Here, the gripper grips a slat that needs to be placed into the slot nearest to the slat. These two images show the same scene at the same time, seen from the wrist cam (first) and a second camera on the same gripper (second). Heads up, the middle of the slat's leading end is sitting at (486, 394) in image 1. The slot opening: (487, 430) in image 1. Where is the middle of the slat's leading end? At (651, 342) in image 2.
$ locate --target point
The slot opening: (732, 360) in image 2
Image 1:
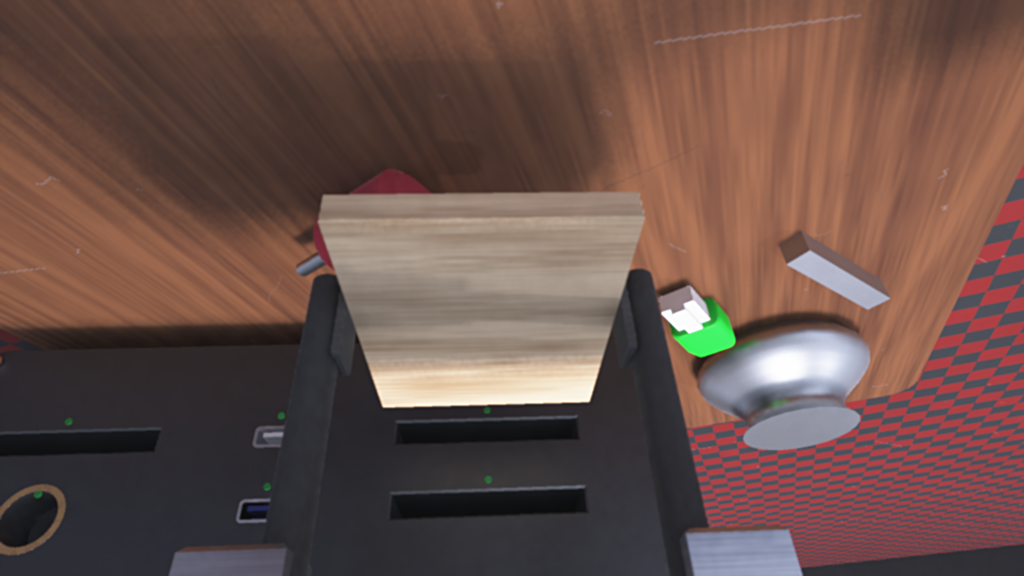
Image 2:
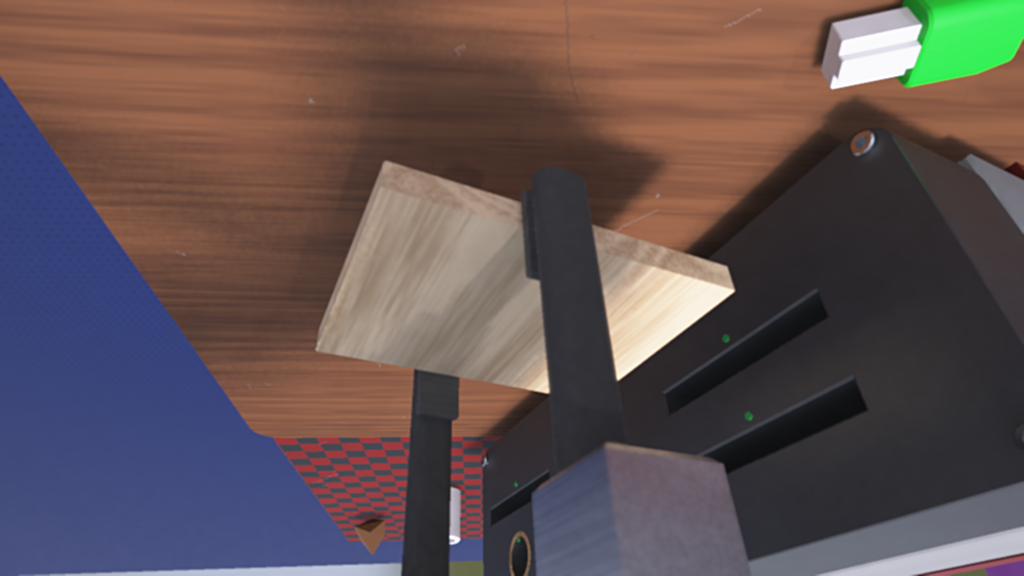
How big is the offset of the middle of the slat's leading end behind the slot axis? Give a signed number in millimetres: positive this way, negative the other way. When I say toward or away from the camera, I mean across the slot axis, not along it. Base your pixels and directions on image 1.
-0.2

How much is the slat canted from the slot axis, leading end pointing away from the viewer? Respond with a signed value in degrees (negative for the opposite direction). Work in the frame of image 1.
0
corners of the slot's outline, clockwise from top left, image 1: (396, 422), (576, 417), (578, 438), (395, 443)
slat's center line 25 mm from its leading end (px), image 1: (485, 349)
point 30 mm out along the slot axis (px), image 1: (486, 388)
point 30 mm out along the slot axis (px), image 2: (641, 339)
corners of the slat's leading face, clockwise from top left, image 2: (589, 380), (727, 266), (735, 290), (591, 401)
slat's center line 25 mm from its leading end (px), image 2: (564, 322)
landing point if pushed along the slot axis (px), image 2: (733, 361)
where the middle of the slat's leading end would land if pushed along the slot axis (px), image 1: (487, 430)
